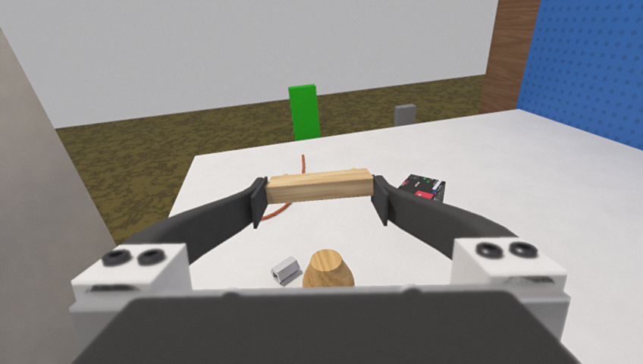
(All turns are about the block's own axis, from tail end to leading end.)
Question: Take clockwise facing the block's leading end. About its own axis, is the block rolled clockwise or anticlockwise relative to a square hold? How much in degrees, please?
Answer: clockwise, 4 deg

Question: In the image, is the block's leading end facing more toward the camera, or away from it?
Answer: away

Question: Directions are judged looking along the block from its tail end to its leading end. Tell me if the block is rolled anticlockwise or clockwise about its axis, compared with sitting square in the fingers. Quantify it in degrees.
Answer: anticlockwise, 4 deg

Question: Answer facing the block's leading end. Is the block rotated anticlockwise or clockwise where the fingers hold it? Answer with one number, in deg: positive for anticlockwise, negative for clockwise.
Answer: -4
